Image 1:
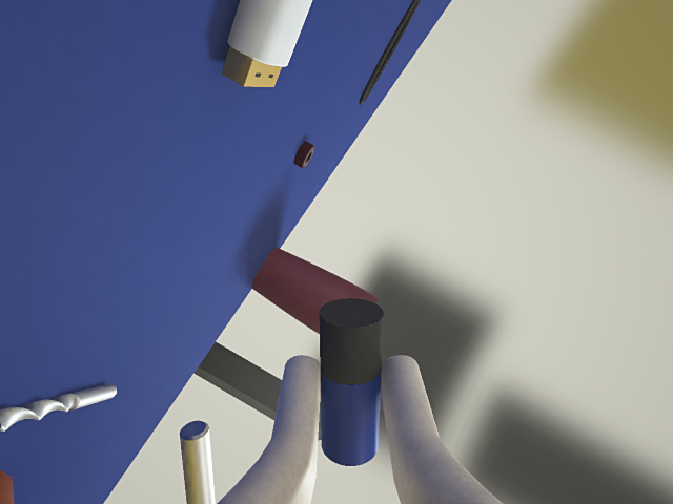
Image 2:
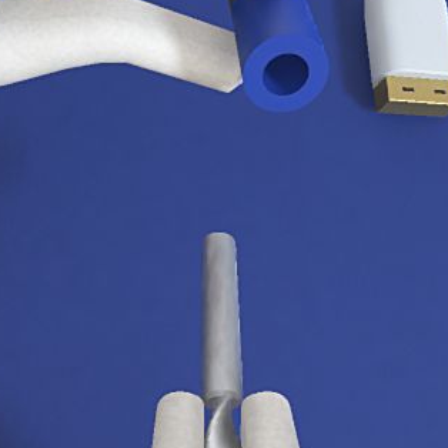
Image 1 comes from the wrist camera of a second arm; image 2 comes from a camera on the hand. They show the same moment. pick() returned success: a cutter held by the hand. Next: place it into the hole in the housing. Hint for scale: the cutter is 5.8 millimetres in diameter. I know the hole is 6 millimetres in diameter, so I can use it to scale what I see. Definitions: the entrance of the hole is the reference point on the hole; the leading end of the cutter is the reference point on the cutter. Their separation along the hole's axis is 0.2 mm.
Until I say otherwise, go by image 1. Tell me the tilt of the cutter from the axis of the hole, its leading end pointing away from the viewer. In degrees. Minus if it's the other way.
2
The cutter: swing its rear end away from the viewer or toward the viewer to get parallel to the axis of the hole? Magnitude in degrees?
2° away
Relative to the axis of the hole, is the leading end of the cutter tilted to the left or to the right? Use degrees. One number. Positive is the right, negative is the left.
2
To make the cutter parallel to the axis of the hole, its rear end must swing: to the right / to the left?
Right
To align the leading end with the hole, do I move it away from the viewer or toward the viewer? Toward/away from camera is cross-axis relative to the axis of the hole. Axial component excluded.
Toward
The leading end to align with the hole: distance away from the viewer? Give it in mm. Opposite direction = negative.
-11
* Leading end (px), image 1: [194, 428]
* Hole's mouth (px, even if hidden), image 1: [349, 443]
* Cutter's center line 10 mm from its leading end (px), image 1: [197, 467]
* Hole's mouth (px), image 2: [285, 75]
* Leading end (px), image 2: [218, 241]
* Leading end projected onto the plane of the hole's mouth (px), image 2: [218, 240]
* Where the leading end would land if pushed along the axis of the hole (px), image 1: [194, 427]
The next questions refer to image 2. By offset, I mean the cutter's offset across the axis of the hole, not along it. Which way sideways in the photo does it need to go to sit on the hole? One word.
right
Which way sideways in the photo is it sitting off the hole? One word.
left
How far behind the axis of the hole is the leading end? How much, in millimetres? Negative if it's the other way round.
29
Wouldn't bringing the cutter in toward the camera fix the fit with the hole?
Yes
